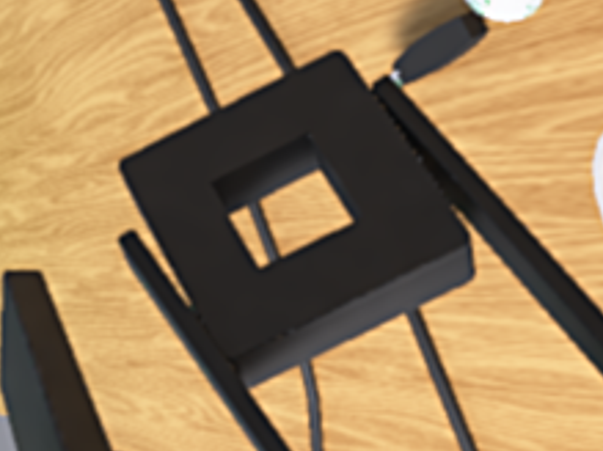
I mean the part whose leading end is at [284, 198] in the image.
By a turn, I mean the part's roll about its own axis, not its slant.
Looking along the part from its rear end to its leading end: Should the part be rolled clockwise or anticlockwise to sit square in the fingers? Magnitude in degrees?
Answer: Clockwise, 6°

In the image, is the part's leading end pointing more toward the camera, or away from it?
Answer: Toward

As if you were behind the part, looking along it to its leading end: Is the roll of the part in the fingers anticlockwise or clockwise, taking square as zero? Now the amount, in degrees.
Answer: Anticlockwise, 6°
